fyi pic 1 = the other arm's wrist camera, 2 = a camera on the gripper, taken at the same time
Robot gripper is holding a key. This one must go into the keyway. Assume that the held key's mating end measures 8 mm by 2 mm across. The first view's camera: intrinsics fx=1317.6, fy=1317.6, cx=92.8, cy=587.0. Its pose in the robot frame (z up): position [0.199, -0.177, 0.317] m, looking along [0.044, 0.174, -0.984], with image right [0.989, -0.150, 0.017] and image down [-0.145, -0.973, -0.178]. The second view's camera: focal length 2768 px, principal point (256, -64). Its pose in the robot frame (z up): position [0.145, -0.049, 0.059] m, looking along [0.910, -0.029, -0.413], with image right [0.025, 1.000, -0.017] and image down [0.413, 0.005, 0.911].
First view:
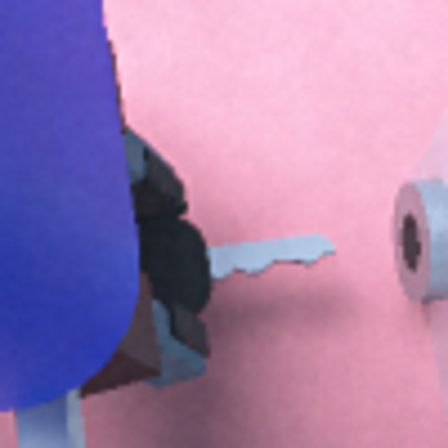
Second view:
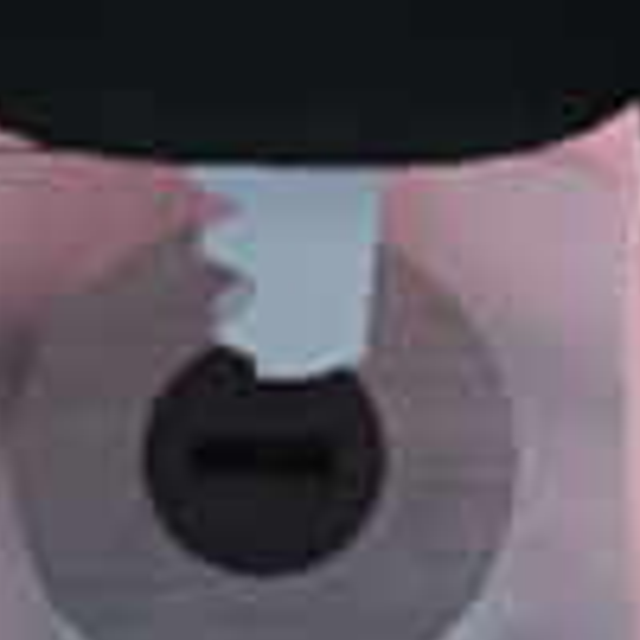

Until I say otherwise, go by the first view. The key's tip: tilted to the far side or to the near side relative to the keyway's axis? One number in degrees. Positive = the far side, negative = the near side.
-2
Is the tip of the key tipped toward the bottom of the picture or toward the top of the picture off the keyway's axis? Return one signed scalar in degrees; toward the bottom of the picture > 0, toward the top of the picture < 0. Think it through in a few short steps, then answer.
Tip at (333, 248)
30 mm back along its center line: (210, 264)
If it were straight, that would be at (211, 265)
The difference has a component of 0.8 px toward the top of the picture
At about 4.28 px/mm, that's 0.8 / 4.28 = 0.2 mm
Its rear end leans asin(0.2 / 30) = 0° that way
So: 0
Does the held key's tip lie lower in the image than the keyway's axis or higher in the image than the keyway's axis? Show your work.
Tip at (333, 248), keyway at (410, 242)
Gap along the axis ≈ 18.6 mm
Pushed straight in, it lands at (409, 238)
Its miss has a component of 4.5 px toward the top of the picture
Scale that way ≈ 4.26 px/mm
Offset = 4.5 / 4.26 = 1.1 mm
So: Higher
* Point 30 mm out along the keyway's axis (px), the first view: (288, 259)
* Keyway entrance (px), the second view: (263, 455)
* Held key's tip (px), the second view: (282, 357)
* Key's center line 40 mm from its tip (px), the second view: (286, 37)
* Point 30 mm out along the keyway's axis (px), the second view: (249, 300)
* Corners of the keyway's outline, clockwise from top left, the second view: (191, 434), (337, 435), (337, 476), (189, 474)
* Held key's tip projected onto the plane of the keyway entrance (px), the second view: (287, 447)
